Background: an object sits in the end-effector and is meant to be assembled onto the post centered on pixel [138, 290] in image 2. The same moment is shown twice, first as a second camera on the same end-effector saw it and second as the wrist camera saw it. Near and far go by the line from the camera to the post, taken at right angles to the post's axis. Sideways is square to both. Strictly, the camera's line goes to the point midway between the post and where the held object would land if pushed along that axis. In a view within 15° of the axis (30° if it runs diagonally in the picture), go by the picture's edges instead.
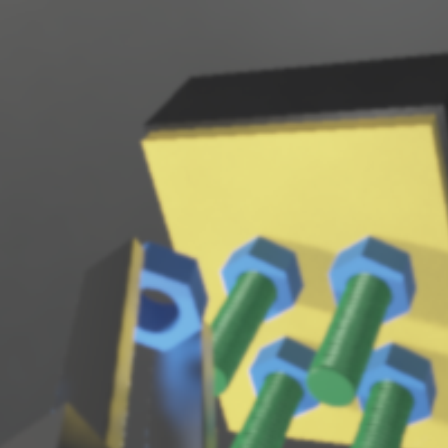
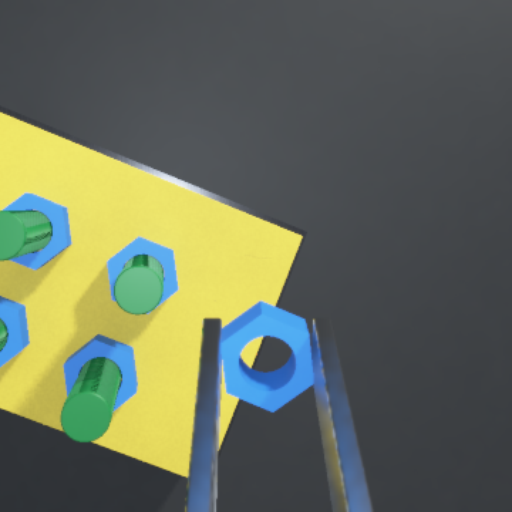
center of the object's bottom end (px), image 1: [162, 281]
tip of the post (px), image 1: [205, 378]
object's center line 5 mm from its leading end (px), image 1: [156, 298]
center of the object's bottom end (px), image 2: [265, 346]
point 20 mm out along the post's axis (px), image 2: [134, 304]
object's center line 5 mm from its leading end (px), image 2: [266, 356]
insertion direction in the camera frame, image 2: [-0.11, 0.06, 0.99]
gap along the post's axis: 0.48 cm
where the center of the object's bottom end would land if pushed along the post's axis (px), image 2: [262, 341]
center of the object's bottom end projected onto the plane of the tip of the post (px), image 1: [173, 266]

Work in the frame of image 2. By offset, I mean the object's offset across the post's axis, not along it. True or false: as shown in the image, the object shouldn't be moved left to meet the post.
False

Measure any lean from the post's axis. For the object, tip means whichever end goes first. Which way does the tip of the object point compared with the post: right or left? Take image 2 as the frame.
Right

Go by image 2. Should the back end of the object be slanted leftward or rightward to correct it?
It should be slanted rightward.

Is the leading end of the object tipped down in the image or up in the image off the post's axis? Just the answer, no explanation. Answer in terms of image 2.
up

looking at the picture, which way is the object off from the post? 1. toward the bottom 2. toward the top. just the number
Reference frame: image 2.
1

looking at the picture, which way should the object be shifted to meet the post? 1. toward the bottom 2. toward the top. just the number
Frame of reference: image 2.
2

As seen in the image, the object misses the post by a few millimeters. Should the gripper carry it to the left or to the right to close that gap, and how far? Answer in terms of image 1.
To the right, 16.8 mm

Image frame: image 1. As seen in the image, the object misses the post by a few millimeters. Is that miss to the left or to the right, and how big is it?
To the left, 16.8 mm

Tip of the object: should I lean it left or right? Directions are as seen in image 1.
Right.

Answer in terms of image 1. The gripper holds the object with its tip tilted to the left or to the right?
The tip is tilted to the left.

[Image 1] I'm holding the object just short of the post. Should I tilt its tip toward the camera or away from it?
Toward the camera.
